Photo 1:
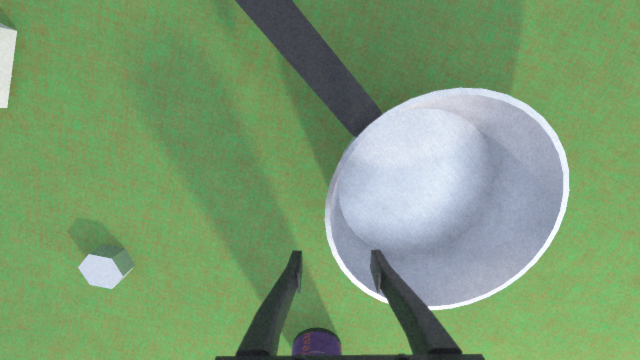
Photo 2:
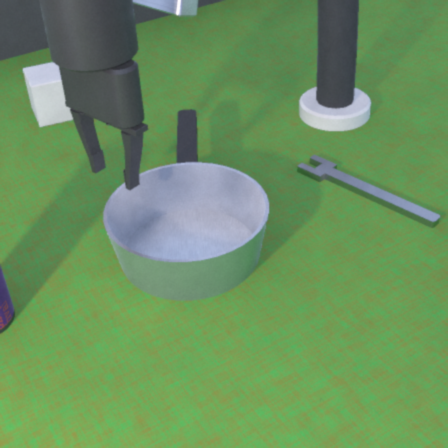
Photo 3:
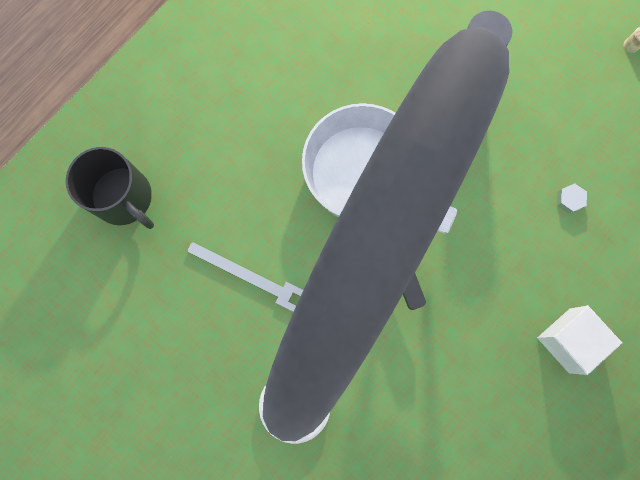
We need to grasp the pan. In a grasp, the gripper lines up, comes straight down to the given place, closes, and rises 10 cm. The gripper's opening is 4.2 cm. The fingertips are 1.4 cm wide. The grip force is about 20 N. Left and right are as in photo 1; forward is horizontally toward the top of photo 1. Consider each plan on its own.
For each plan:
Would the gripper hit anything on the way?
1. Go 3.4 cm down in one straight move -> No.
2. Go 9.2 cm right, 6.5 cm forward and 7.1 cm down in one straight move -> Yes.
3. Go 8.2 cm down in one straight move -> Yes.
